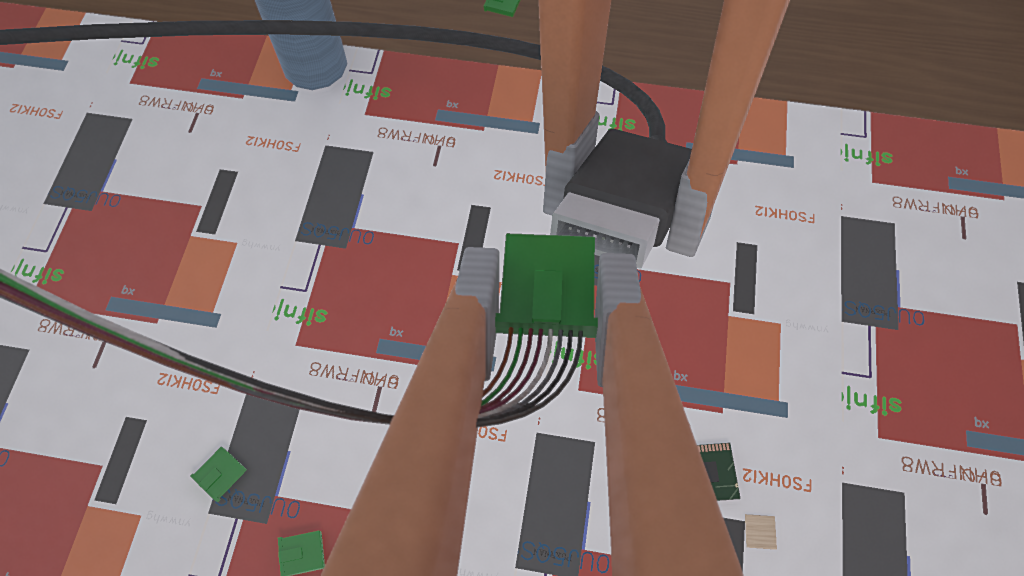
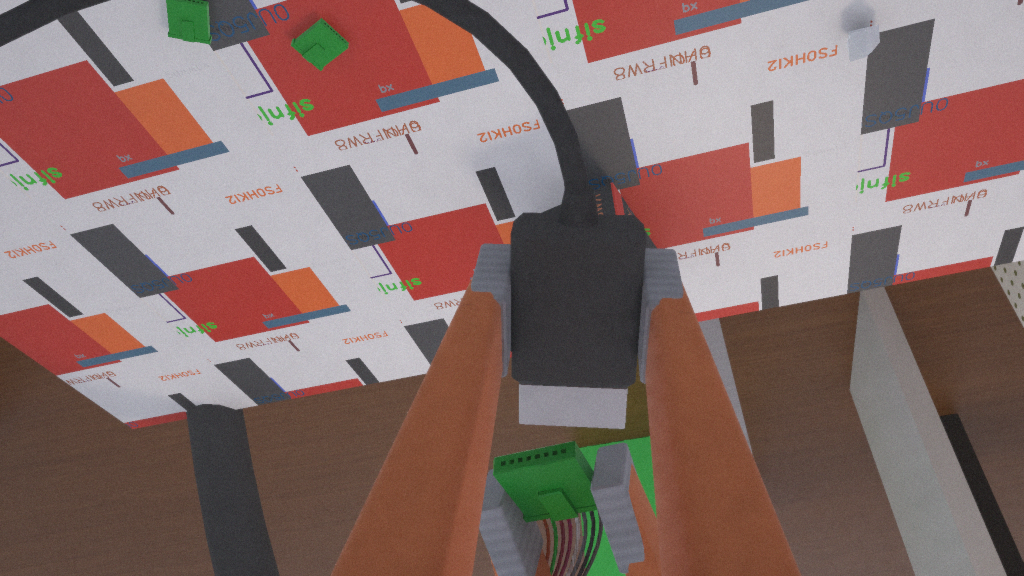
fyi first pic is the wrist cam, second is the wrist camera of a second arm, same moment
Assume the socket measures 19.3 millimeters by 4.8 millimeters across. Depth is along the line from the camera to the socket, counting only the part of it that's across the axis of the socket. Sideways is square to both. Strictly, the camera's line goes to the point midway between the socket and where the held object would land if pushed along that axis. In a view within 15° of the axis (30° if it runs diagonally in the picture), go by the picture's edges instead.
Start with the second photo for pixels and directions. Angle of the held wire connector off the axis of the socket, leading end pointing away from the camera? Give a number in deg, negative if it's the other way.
-20
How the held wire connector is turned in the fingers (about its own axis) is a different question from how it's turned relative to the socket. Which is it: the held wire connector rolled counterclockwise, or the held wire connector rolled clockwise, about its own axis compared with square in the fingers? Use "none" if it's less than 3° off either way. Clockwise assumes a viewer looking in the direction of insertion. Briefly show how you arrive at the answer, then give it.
Across its leading end, its midline runs from [492, 465] to [574, 448]
Square in the fingers, that would run from [492, 465] to [574, 448]
So it's rolled about 0°
=> none
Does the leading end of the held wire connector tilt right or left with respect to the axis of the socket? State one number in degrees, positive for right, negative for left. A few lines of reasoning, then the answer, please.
Leading end at [533, 457]
20 mm back along its center line: [563, 501]
If it were straight, that would be at [532, 527]
The difference has a component of 30.7 px right
At about 4.33 px/mm, that's 30.7 / 4.33 = 7.1 mm
Its tail end leans asin(7.1 / 20) = 21° that way, so its leading end points left
=> -21
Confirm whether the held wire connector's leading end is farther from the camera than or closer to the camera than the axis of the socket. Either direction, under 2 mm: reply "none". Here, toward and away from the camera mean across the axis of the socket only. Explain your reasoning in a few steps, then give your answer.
The second photo: leading end at [533, 457], socket at [571, 415]
The first photo: leading end at [550, 240], socket at [597, 240]
Let g be the gap along the axis, d the offset away from the second photo's camera, and s the offset to the right in the second photo
s ≈ -8.2 mm
In the second photo it looks 9.3 mm out along the axis: 0.82 g - 0.57 d - 0.02 s = 9.3
In the first photo it looks 5.2 mm out along the axis: 0.61 g + 0.76 d - 0.23 s = 5.2
Solving: g = 9.1 mm, d = -2.9 mm
=> closer
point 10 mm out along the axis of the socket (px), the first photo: [581, 264]
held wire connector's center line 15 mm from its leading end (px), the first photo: [547, 299]
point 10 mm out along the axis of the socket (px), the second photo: [570, 453]
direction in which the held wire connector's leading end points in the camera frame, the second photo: [-0.38, -0.66, -0.65]
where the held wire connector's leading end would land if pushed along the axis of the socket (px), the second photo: [533, 422]
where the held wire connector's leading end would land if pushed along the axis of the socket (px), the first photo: [565, 219]
